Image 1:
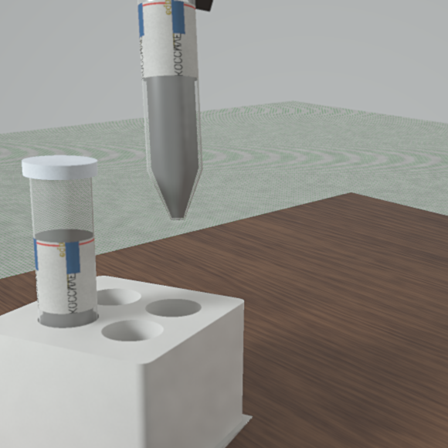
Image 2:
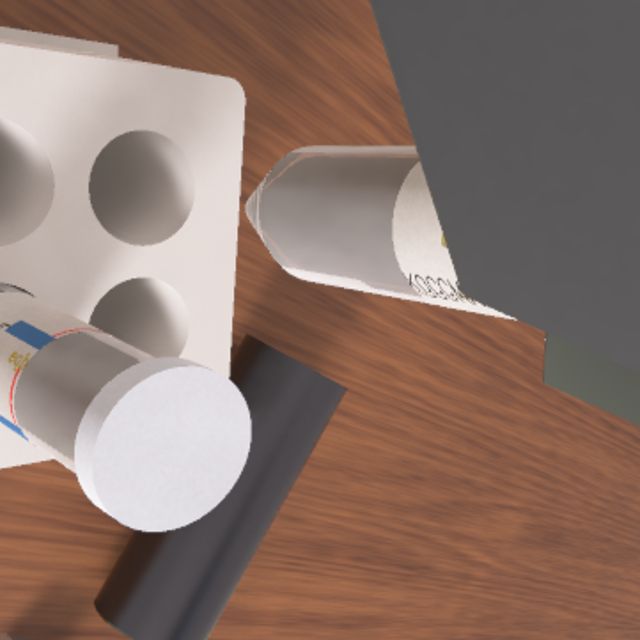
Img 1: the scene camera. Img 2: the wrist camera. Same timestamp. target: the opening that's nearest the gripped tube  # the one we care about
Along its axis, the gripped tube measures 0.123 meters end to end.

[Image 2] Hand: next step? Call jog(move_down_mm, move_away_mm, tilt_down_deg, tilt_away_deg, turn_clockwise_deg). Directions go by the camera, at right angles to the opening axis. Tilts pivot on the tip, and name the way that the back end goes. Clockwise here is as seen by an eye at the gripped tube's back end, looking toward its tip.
jog(3.2, -0.1, 6, 9, 0)

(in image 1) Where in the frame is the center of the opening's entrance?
(173, 307)

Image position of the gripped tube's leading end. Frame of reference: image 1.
(177, 219)

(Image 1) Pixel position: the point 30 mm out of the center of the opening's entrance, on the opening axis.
(172, 244)

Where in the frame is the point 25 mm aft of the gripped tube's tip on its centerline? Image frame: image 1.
(174, 163)

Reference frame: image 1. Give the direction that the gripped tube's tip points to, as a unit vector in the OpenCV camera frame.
[0.03, 0.99, 0.13]

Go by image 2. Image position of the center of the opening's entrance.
(144, 189)

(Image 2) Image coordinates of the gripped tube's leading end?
(259, 209)

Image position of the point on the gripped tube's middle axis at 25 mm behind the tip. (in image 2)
(328, 215)

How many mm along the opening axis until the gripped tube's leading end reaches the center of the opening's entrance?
41 mm

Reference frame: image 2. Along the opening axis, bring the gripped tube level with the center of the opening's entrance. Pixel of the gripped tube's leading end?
(148, 175)

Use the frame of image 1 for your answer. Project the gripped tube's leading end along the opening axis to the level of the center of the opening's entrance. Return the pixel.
(178, 305)

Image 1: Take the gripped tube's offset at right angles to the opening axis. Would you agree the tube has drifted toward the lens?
No

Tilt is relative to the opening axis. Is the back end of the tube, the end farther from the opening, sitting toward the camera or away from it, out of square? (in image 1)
Away from it
